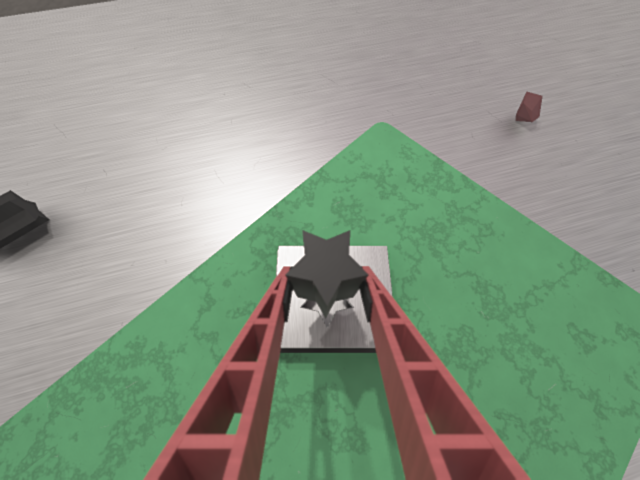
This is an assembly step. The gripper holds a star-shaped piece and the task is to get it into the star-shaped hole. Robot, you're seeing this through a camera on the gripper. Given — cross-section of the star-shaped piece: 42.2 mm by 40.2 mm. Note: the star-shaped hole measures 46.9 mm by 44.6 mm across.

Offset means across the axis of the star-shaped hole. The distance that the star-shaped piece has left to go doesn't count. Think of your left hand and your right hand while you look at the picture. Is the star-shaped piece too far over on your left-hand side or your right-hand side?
It's too far over on the left-hand side.
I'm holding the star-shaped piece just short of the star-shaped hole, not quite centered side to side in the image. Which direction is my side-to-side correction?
Rightward.
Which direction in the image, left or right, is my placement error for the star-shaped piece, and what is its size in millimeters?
Left, 2 mm
